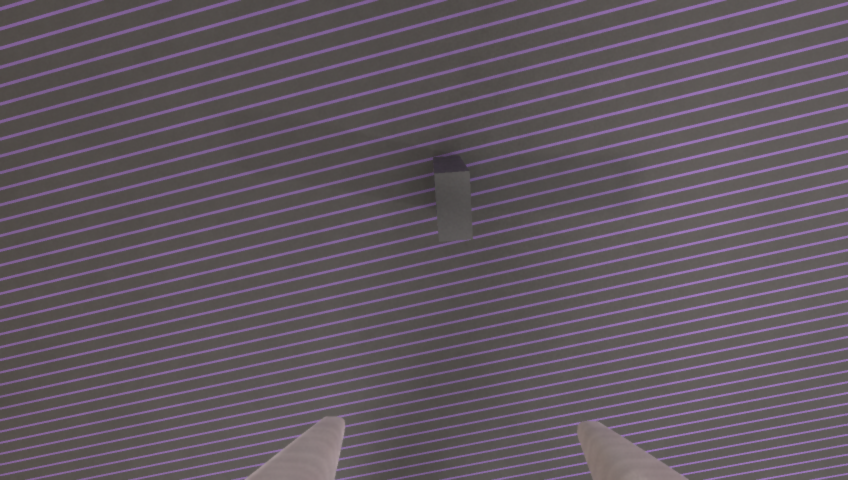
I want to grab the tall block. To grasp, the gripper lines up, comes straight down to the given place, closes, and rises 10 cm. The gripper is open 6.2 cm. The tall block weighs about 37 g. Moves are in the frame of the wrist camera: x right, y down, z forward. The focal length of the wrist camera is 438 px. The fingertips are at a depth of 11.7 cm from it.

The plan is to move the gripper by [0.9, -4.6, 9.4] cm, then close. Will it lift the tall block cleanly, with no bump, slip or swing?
No

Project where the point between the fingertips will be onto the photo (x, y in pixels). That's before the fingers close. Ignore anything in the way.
[462, 248]

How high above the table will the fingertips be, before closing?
7.9 cm
